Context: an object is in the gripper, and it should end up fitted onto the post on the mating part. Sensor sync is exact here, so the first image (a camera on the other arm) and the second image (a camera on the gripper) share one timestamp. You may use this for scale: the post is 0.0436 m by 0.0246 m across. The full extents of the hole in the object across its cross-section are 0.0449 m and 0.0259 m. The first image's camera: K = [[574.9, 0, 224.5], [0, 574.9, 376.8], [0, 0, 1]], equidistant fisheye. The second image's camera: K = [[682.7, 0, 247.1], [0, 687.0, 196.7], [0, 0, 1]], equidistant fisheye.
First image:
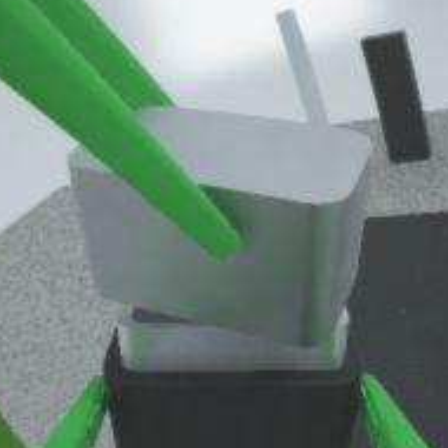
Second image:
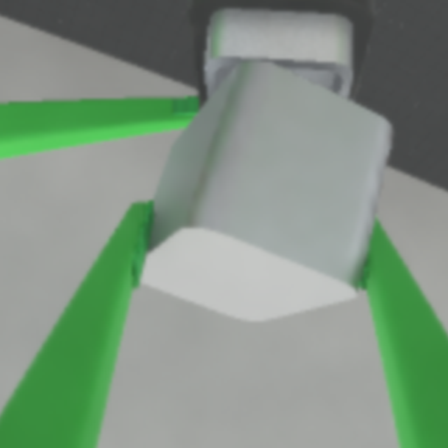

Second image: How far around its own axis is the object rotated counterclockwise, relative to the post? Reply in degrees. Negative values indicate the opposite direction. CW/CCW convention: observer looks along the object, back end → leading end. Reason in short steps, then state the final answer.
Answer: Across its leading end, its midline runs from [200, 108] to [337, 170]
Matched to the post, that would run from [196, 121] to [346, 160]
So it's rolled about 22° clockwise
Final answer: -22
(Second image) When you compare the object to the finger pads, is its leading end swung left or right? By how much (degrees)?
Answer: Right, 15°
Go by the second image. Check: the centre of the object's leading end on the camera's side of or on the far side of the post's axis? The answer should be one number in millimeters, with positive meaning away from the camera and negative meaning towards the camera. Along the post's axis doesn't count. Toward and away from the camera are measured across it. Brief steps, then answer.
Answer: The second image: leading end at [270, 140], post at [275, 122]
The first image: leading end at [225, 276], post at [232, 295]
Let g be the gap along the axis, d the offset away from the second image's camera, and s the offset to the right in the second image
s ≈ -0.7 mm
In the second image it looks 3.4 mm out along the axis: 0.89 g + 0.46 d = 3.4
In the first image it looks -1.4 mm across the axis (right is positive): 1.0 d - 0.01 s = -1.4
Solving: g = 4.5 mm, d = -1.4 mm
Final answer: -1.4
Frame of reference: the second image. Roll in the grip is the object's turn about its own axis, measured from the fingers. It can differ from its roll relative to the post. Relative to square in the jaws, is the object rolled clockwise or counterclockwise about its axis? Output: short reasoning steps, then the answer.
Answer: Across its leading end, its midline runs from [200, 108] to [337, 170]
Square in the fingers, that would run from [196, 122] to [346, 160]
So it's rolled about 22° clockwise
Final answer: Clockwise
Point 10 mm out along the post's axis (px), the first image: [232, 249]
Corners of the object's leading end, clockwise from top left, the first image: [151, 219], [361, 262], [325, 356], [83, 295]
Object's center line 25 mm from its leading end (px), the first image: [221, 159]
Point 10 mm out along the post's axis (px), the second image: [272, 171]
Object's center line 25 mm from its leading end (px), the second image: [232, 267]
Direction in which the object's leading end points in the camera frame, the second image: [0.27, -0.89, 0.37]
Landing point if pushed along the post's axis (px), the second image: [271, 118]
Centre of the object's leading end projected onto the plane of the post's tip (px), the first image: [225, 297]
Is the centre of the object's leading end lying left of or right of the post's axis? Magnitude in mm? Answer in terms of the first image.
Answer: Left, 1.4 mm
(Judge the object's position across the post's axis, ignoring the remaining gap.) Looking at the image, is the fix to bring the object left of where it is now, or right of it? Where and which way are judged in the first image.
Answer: The fix is to bring it right.
